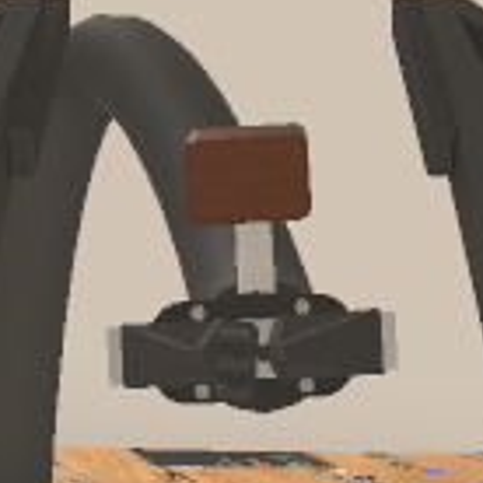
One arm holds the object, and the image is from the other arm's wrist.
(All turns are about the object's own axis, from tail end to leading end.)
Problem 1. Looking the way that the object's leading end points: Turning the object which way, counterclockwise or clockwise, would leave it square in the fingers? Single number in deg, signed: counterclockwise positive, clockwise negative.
-6
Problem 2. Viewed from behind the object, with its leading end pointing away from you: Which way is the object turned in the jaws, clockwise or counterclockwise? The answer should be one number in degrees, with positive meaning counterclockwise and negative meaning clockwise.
6
